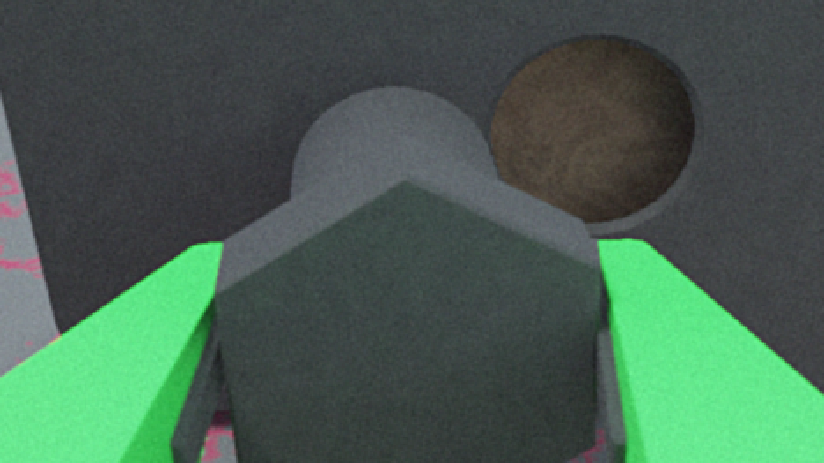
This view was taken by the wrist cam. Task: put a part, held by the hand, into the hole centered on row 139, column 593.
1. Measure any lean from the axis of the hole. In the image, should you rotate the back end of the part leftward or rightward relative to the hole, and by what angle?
Leftward, 7°

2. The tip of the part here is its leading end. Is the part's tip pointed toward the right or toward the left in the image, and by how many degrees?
Toward the left, 7°

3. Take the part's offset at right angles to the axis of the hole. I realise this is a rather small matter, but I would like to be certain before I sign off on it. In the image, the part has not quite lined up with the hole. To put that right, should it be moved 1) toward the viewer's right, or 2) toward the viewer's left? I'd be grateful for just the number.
1

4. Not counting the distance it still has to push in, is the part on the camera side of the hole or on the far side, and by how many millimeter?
On the far side, 4.5 mm.

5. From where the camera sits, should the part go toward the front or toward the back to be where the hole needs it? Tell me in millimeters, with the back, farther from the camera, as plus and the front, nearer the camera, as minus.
-4.5 mm

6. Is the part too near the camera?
No

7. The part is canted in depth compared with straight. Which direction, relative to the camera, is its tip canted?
Away from the camera

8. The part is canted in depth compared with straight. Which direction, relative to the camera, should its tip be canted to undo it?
Toward the camera
